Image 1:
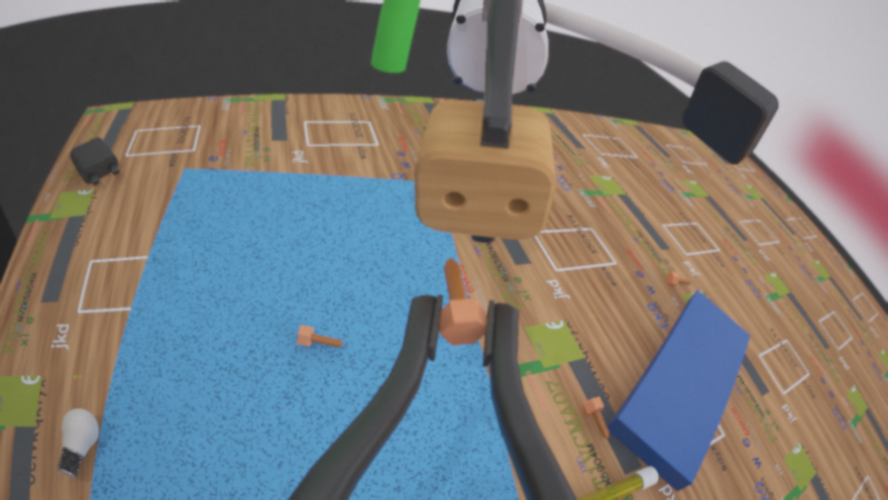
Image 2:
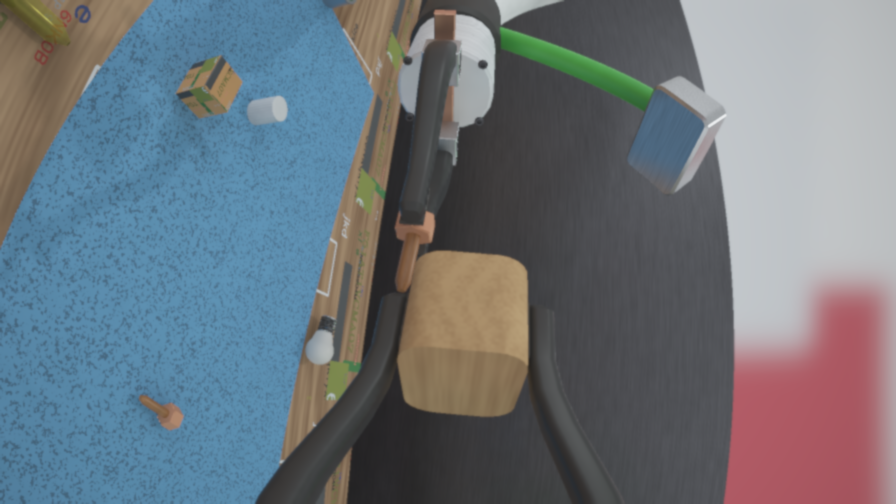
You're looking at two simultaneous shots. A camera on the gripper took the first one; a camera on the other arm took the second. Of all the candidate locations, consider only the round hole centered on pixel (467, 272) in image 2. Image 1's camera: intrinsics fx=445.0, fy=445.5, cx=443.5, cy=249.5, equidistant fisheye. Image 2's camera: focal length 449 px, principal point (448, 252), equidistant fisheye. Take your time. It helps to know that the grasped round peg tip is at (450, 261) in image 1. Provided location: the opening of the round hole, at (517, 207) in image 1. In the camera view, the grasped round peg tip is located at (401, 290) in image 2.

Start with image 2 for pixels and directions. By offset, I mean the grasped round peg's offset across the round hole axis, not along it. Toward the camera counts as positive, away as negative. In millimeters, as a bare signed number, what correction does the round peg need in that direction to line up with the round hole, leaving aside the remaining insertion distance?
21

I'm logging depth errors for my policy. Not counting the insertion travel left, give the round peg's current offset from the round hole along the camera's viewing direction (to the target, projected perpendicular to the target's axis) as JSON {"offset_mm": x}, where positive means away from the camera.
{"offset_mm": 21}

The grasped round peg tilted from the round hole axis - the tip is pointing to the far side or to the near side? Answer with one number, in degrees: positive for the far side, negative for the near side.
15.2

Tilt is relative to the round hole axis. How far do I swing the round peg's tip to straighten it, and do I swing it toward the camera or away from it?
15.2°, toward the camera

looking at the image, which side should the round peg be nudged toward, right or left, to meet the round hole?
right

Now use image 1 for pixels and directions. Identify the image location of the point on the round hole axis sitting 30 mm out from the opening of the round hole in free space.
(516, 289)

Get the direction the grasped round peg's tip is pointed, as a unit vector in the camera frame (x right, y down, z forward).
[-0.14, -0.70, 0.70]

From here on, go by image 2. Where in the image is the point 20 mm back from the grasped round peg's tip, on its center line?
(412, 237)

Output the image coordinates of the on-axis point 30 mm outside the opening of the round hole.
(473, 201)

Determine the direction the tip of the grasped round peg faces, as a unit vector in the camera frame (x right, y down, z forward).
[-0.16, 0.88, -0.44]

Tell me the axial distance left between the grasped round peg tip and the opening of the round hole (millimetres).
5 mm

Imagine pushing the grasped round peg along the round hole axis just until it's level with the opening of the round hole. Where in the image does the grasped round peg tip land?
(398, 303)

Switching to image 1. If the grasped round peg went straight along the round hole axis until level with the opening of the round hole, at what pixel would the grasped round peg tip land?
(451, 249)

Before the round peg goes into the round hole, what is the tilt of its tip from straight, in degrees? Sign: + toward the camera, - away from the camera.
-3.0°

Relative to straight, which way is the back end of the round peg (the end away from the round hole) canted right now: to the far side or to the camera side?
Camera side
